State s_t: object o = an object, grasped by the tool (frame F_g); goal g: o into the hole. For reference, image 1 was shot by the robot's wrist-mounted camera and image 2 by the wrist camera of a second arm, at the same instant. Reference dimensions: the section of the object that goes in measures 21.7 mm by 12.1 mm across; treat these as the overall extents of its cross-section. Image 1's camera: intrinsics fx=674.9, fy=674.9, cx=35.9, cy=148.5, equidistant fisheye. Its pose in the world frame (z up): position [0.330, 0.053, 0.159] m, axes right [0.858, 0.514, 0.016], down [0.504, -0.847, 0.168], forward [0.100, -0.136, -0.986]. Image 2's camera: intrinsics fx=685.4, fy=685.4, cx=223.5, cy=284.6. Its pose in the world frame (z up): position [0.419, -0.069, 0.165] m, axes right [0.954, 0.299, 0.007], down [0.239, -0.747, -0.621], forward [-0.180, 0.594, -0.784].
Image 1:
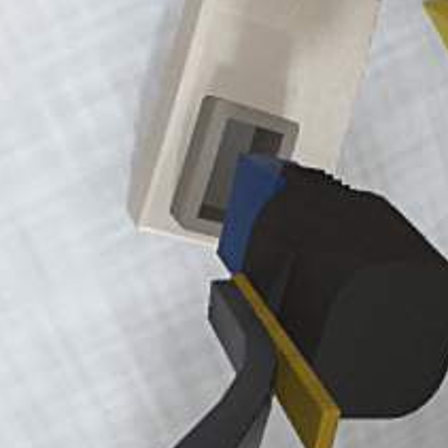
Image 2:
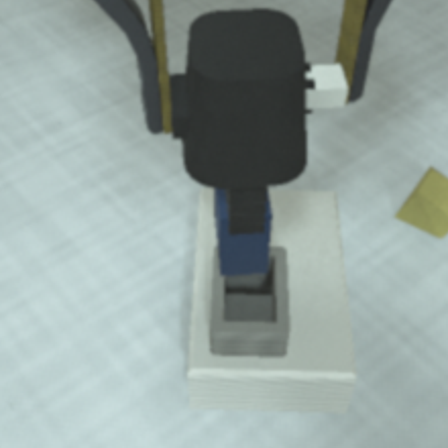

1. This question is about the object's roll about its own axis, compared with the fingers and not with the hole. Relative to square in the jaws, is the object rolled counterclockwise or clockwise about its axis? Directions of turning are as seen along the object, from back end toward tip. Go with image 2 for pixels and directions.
Clockwise

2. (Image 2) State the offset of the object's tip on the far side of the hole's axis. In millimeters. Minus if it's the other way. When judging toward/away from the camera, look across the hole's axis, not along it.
-3

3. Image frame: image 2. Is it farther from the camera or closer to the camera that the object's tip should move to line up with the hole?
Farther

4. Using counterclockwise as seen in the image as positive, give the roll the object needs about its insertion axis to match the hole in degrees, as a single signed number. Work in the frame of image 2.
-6

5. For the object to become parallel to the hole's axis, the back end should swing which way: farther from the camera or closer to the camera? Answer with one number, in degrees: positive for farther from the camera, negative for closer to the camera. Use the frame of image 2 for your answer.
3

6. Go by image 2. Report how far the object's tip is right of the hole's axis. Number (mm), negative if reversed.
-4

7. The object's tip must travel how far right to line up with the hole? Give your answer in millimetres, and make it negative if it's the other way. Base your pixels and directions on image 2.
4

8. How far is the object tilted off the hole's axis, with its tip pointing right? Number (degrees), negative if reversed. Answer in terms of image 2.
0

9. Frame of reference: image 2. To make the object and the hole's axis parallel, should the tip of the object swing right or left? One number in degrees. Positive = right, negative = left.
0
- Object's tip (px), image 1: (253, 206)
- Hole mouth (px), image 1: (241, 175)
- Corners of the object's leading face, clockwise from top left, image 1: (238, 153), (290, 161), (267, 255), (216, 249)
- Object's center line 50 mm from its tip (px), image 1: (358, 310)
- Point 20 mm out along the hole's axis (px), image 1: (270, 195)
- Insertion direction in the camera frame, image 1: [-0.02, -0.17, 0.99]
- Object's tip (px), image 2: (239, 243)
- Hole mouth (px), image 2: (250, 287)
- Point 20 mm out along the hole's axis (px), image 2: (252, 240)
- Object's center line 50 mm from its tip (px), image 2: (244, 88)
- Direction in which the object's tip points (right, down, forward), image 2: [0.00, 0.58, 0.81]
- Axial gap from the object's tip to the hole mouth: 22 mm
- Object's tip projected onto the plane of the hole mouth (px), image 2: (237, 294)
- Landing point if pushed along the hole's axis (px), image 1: (224, 183)

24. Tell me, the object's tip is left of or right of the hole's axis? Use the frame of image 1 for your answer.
Left

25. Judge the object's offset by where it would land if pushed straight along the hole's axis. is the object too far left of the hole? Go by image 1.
yes
